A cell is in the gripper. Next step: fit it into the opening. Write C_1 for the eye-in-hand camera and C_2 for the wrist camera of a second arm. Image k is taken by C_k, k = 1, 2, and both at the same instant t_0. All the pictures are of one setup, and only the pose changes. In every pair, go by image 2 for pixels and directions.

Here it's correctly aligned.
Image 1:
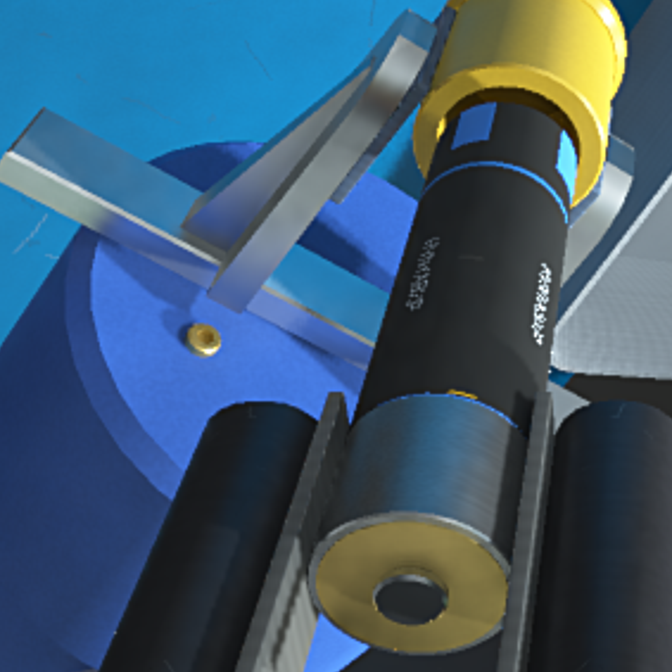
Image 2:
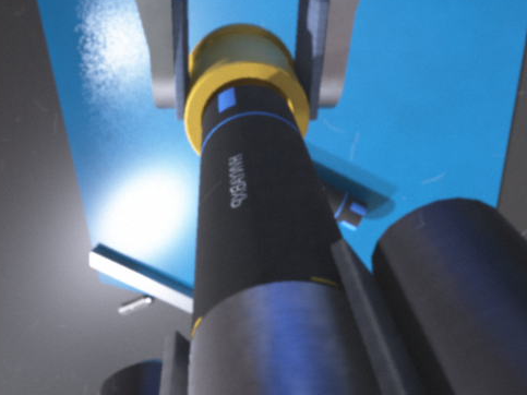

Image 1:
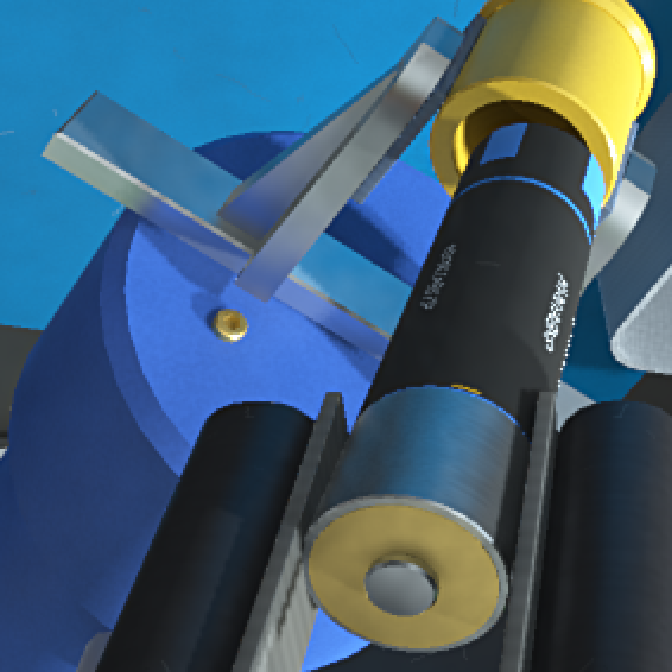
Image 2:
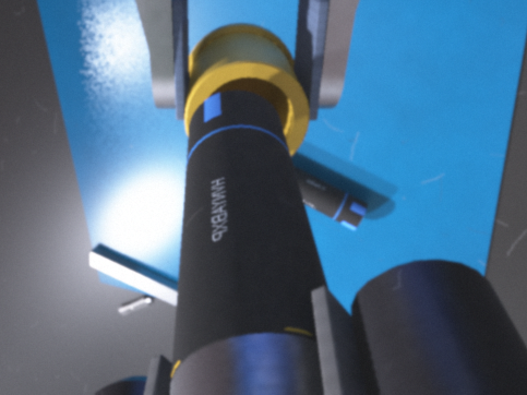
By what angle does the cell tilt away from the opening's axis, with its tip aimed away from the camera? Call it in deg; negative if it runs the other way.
-5
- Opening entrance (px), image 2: (247, 121)
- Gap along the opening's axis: 3.4 mm

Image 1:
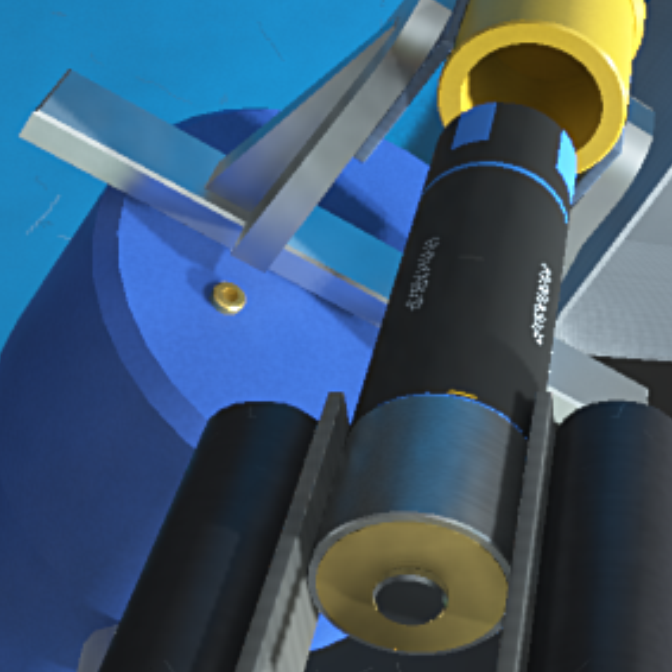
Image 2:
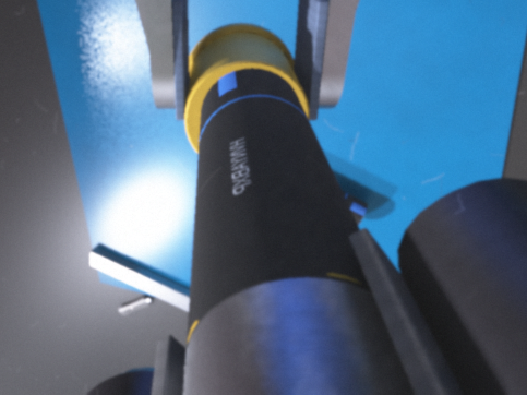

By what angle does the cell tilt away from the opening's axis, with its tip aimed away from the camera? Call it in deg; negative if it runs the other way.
0
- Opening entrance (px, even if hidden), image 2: (247, 121)
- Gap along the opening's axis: 7.6 mm

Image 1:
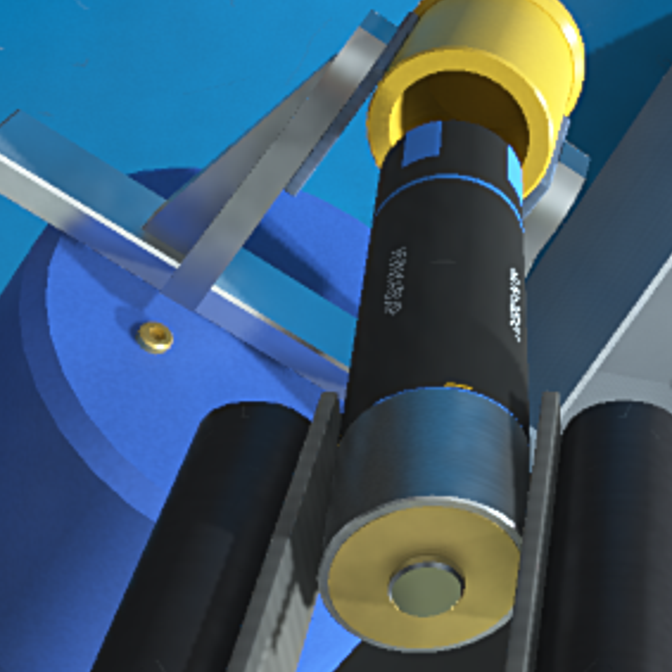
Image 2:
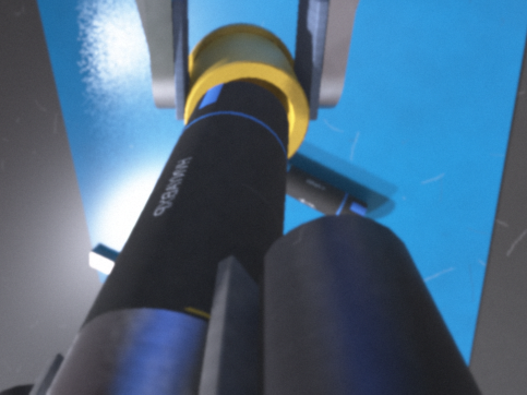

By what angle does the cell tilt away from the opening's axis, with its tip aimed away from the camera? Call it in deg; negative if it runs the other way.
0
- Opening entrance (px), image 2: (247, 121)
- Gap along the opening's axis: 7.4 mm
